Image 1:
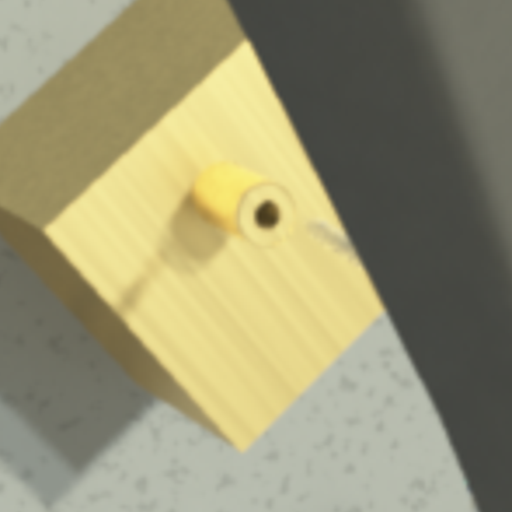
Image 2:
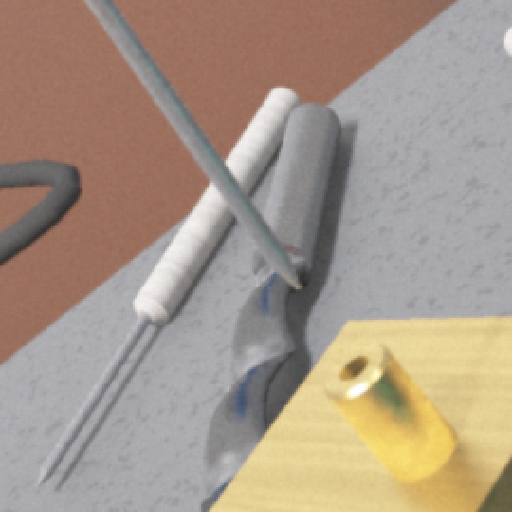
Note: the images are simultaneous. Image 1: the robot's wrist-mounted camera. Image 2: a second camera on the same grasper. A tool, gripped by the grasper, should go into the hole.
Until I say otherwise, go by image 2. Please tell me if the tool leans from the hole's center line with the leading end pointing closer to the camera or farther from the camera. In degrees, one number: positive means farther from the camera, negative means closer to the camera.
-2

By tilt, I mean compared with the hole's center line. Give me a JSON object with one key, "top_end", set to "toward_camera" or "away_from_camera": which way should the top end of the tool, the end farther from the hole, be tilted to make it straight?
{"top_end": "toward_camera"}

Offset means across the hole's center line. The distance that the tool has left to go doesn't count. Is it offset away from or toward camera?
Toward

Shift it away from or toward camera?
Away

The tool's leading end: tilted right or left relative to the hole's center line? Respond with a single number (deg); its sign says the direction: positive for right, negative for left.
-4

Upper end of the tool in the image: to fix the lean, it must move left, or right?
left

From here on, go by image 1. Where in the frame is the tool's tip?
(304, 220)

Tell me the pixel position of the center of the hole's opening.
(267, 215)

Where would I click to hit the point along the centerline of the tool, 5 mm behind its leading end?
(324, 233)

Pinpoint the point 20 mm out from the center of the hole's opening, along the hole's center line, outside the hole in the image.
(358, 257)

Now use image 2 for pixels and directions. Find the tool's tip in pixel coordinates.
(299, 288)

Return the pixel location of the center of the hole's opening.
(354, 368)

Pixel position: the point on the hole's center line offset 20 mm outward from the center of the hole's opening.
(223, 205)

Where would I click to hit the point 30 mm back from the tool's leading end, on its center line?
(114, 22)

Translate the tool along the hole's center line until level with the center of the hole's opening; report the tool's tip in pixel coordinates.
(366, 371)

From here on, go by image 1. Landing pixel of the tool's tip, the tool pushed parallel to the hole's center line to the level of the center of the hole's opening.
(259, 199)
